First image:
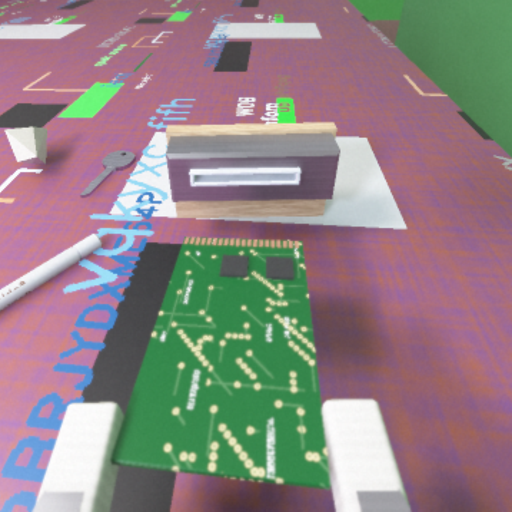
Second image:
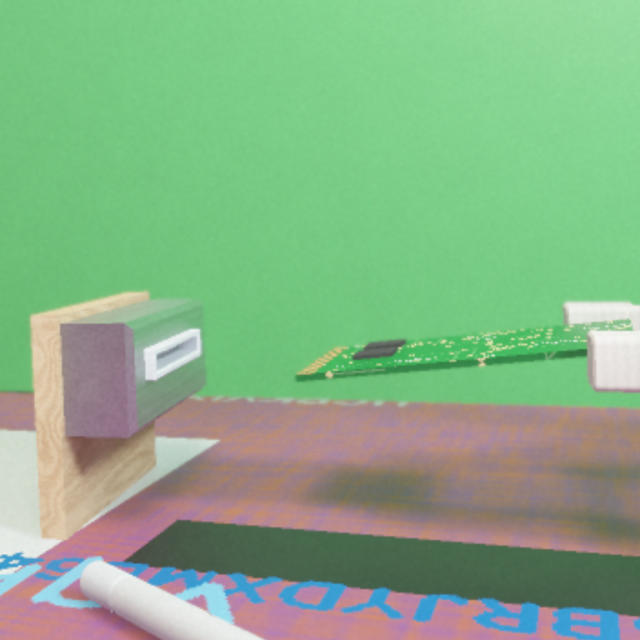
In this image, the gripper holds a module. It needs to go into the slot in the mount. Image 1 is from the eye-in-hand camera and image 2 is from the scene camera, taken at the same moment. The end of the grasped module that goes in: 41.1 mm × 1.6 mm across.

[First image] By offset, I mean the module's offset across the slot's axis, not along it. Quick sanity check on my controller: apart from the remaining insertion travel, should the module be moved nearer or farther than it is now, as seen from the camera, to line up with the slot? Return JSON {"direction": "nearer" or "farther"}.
{"direction": "nearer"}

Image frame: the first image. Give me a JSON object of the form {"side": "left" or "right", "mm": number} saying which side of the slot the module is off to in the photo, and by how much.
{"side": "left", "mm": 2.2}

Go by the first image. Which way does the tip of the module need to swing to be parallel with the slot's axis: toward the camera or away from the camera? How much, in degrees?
6° toward

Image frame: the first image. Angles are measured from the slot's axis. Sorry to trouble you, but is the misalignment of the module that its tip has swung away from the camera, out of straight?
Yes
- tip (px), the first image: (242,240)
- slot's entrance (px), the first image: (245,178)
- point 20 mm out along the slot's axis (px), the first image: (246,209)
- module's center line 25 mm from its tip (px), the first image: (236,294)
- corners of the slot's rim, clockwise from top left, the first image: (194,176), (296,174), (295,181), (194,183)
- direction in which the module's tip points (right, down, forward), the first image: [0.11, -0.46, 0.88]
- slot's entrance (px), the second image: (179,352)
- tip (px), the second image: (316,363)
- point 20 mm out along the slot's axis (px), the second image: (258,352)
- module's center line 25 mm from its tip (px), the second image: (423,353)
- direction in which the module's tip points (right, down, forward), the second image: [-0.89, 0.15, 0.43]
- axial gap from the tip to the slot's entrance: 34.0 mm
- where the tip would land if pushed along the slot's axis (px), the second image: (178,363)
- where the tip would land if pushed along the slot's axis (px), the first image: (240,183)

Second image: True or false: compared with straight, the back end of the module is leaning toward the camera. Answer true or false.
true

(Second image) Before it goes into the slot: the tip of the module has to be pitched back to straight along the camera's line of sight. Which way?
Toward the lens

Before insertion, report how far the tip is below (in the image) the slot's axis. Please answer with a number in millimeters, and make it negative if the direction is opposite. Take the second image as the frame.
+2.7

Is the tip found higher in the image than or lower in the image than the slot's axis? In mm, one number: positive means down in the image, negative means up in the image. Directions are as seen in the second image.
+2.7
